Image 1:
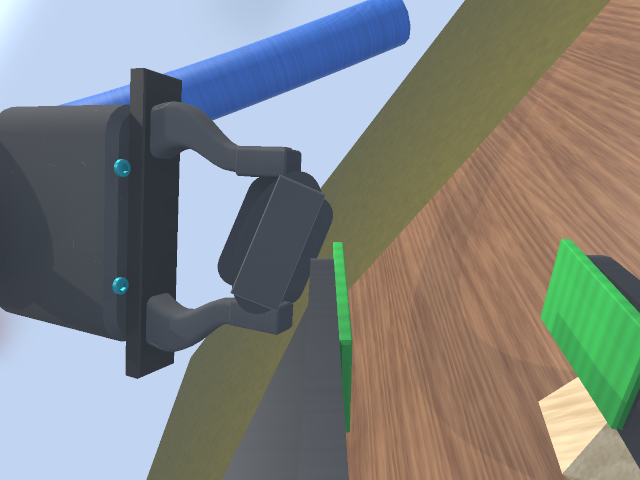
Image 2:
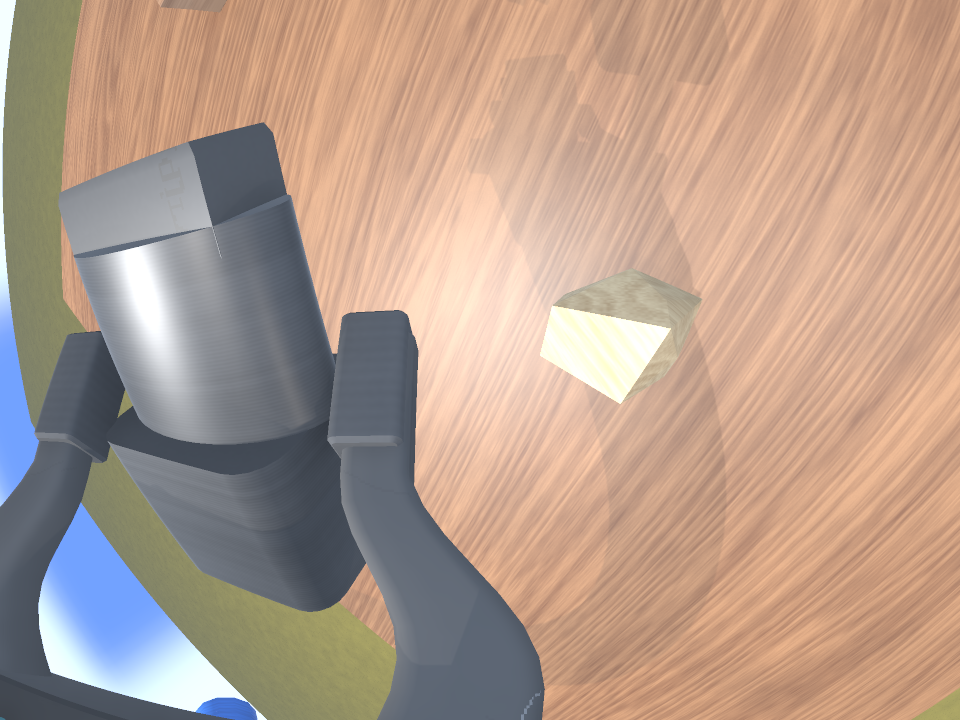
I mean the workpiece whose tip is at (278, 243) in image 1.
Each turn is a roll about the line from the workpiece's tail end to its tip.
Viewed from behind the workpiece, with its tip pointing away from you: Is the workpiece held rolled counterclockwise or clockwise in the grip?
Counterclockwise

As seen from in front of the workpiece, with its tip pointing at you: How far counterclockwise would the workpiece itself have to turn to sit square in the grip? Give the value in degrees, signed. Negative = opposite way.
20

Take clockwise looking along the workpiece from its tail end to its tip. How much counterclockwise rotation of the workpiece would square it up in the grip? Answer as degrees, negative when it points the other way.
-20
